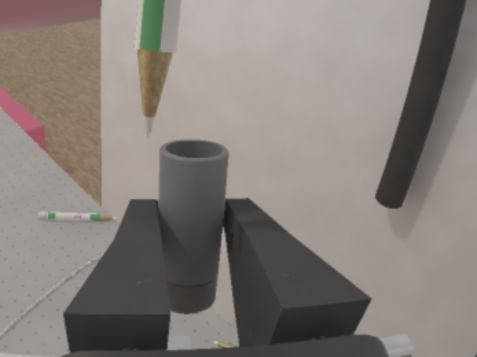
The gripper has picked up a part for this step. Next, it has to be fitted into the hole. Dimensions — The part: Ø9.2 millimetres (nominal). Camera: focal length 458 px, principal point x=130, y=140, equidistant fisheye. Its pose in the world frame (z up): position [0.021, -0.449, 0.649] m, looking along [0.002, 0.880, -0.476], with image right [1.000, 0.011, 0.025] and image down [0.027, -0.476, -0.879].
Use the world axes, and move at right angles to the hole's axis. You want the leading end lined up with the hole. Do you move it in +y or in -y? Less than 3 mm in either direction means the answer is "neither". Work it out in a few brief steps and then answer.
Move right ≈ 11.5 mm, along [1.00, -0.08, 0.04]
Move away from the camera ≈ 18.3 mm, along [0.09, 0.98, -0.20]
y: 11.5 × -0.08 + 18.3 × 0.98 = 17.0 mm
Answer: +y
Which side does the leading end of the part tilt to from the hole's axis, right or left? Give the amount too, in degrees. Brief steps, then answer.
Leading end at x=147, y=137
20 mm back along its center line: x=155, y=47
If it were straight, that would be at x=147, y=47
The difference has a component of 7.4 px right
At about 4.68 px/mm, that's 7.4 / 4.68 = 1.6 mm
Its tail end leans asin(1.6 / 20) = 5° that way, so its leading end points left
Answer: Left, 5 deg
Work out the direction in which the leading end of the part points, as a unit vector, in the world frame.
[-0.06, -0.25, -0.97]
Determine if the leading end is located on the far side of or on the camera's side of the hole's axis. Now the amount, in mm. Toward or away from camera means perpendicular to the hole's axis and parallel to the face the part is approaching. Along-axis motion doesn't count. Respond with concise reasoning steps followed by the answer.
Leading end at x=147, y=137, hole at x=194, y=148
Gap along the axis ≈ 8.2 mm
Pushed straight in, it lands at x=146, y=172
Its miss has a component of 24.5 px towards the camera
Scale that way ≈ 1.34 px/mm
Offset = 24.5 / 1.34 = 18.3 mm
Answer: Camera's side, 18.3 mm
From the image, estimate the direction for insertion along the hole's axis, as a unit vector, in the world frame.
[0.03, -0.20, -0.98]
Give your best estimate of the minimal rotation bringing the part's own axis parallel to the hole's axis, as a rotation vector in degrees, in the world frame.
[3, -5, 1]
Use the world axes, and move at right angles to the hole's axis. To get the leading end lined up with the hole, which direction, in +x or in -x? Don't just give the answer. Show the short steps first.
Move right ≈ 11.5 mm, along [1.00, -0.08, 0.04]
Move away from the camera ≈ 18.3 mm, along [0.09, 0.98, -0.20]
x: 11.5 × 1.0 + 18.3 × 0.09 = 13.1 mm
Answer: +x
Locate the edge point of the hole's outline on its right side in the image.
x=222, y=149
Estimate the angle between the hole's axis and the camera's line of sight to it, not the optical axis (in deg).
72 deg
